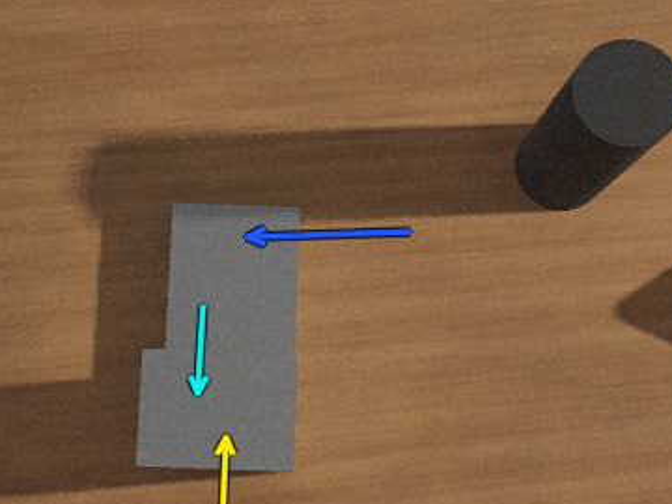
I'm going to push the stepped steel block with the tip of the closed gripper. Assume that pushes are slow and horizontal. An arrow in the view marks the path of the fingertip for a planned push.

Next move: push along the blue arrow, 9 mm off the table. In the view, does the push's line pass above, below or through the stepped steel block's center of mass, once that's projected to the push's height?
Above it

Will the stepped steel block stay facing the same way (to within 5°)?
No
